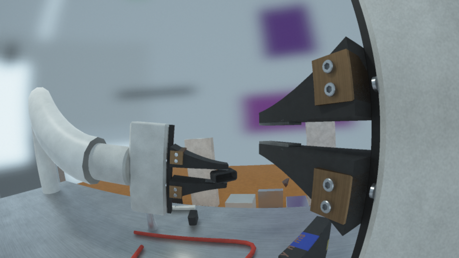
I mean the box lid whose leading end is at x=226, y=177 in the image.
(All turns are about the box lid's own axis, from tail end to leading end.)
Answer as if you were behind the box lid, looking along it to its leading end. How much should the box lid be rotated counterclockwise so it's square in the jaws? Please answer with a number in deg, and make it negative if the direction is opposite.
+9

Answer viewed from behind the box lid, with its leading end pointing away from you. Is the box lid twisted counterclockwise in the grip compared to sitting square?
no
